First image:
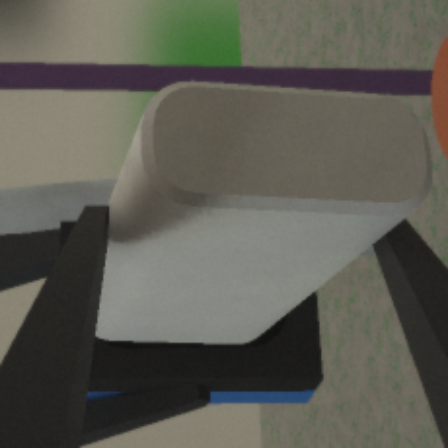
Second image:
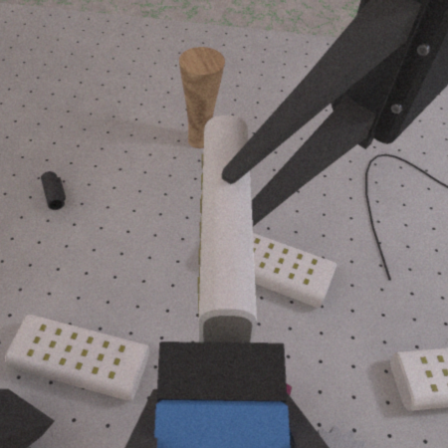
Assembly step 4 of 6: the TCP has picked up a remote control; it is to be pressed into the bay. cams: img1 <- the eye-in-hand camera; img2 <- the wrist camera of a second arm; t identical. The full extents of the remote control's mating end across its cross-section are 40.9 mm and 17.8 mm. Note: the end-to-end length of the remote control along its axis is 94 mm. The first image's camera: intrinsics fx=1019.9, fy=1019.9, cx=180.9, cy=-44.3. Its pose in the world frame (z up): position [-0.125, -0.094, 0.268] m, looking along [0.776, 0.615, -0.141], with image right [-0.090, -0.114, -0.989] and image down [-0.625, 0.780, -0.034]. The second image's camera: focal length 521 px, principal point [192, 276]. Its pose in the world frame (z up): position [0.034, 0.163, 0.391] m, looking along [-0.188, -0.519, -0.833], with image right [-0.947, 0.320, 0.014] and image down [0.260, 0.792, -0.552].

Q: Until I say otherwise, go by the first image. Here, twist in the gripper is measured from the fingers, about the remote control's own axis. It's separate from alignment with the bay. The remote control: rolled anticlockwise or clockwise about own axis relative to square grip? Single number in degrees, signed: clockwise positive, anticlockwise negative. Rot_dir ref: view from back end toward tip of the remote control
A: 0
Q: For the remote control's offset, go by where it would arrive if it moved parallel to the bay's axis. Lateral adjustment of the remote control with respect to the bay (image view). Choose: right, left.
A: Right
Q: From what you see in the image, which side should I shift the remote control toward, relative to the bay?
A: The right
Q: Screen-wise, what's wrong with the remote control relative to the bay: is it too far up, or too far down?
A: It's too far down on the screen.
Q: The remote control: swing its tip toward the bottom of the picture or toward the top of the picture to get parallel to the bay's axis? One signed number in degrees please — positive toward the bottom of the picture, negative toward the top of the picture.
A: 0
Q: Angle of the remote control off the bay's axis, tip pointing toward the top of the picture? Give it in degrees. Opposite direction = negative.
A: 0
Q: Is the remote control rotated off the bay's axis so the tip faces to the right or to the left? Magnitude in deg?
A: Left, 11°
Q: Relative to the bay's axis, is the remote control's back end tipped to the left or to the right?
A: Right
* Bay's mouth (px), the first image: [186, 296]
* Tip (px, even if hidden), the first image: [173, 299]
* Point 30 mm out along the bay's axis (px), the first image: [186, 260]
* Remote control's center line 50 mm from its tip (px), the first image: [223, 234]
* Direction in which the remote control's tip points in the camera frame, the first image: [-0.18, 0.51, 0.84]
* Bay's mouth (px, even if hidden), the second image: [219, 369]
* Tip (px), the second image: [226, 346]
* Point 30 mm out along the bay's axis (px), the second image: [219, 285]
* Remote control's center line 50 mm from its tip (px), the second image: [225, 230]
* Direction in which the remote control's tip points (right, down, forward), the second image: [-0.03, 0.81, -0.59]
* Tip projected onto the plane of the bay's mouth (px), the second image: [226, 367]
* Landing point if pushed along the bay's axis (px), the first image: [174, 307]
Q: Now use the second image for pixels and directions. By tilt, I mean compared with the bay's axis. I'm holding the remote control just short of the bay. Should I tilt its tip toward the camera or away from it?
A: Away from the camera.
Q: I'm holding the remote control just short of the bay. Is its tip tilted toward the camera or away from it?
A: Toward the camera.
